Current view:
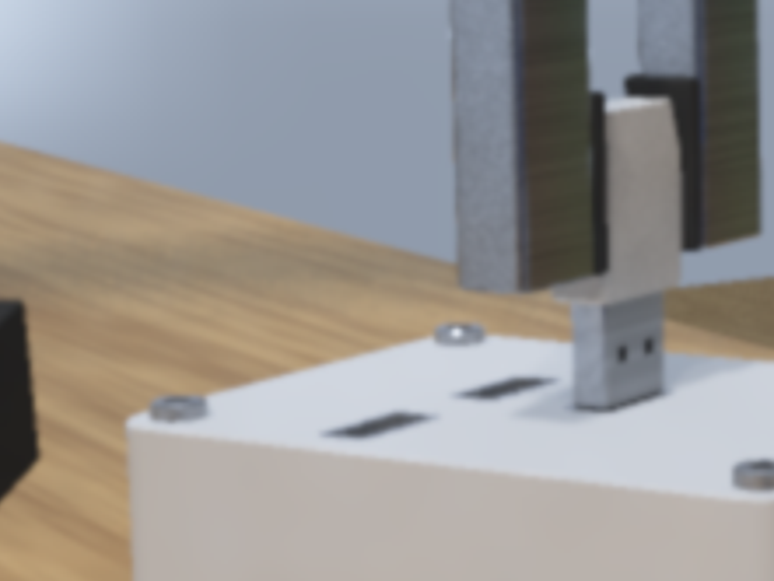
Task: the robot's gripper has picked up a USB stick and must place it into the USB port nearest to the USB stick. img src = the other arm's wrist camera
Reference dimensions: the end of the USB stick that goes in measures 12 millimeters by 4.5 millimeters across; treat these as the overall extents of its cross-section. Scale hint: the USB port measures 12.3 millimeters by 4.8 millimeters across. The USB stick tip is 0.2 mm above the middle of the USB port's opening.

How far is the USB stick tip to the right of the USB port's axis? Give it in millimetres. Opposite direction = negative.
-0.1
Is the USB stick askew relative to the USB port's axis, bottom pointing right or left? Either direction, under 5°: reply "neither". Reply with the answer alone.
neither
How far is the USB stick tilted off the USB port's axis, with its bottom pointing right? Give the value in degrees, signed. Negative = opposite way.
0
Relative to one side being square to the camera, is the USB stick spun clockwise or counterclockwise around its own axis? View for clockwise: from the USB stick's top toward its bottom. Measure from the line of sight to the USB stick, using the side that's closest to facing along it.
Clockwise
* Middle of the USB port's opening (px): (620, 400)
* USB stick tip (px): (619, 398)
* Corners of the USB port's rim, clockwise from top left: (571, 408), (632, 388), (667, 392), (607, 412)
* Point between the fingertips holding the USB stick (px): (618, 260)
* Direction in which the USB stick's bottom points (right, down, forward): [0.00, 0.99, 0.14]
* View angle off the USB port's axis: 79°
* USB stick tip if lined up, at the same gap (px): (619, 398)
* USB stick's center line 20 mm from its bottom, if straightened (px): (615, 222)
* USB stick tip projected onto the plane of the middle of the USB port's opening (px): (619, 400)
